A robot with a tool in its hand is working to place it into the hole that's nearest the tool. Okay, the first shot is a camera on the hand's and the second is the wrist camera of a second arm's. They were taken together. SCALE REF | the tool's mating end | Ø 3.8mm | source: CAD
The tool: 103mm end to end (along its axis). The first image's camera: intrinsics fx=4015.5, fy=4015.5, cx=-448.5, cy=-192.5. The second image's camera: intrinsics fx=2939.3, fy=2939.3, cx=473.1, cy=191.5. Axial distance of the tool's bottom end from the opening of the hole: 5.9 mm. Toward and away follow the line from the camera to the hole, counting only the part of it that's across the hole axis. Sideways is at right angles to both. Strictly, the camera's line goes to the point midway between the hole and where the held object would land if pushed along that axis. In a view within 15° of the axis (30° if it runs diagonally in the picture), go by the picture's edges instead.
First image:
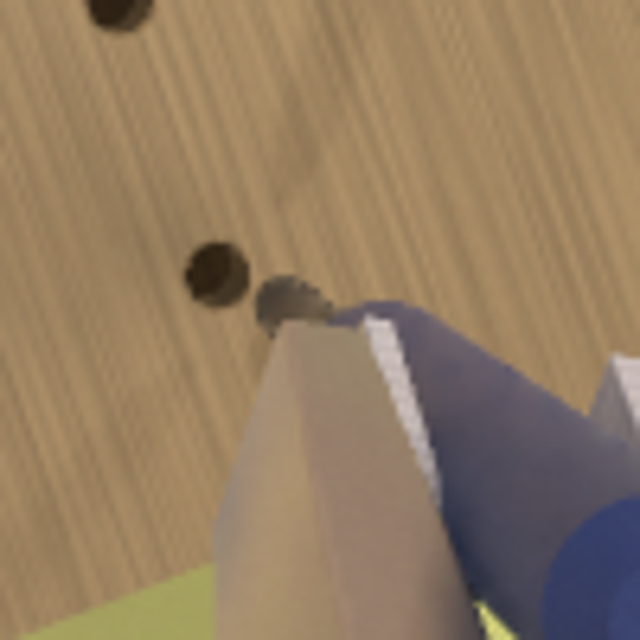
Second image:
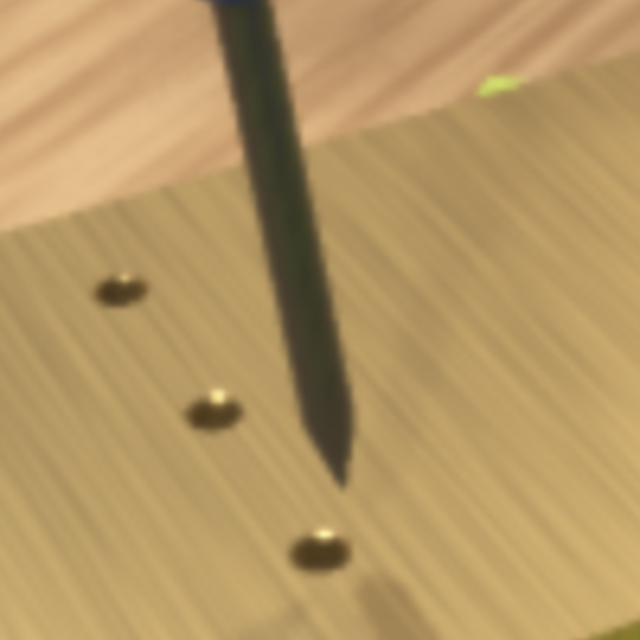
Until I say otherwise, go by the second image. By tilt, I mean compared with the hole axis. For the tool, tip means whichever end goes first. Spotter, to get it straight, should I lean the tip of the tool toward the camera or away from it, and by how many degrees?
Away from the camera, 2°
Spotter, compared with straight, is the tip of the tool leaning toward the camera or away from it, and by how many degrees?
Toward the camera, 2°
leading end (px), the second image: (342, 486)
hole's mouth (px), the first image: (219, 275)
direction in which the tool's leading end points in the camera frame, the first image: [0.04, 0.01, 1.00]
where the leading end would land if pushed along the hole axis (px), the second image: (346, 552)
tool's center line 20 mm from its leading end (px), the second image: (292, 243)
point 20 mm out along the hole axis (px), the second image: (307, 316)
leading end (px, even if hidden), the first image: (271, 295)
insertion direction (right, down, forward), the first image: [-0.09, -0.03, 1.00]
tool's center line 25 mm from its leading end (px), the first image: (335, 347)
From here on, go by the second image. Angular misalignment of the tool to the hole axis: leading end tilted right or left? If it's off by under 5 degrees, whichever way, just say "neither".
right
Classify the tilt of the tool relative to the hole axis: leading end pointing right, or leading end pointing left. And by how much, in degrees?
right, 7 degrees
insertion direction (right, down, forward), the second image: [0.02, 0.84, 0.54]
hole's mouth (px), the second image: (320, 552)
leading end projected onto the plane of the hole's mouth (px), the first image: (247, 281)
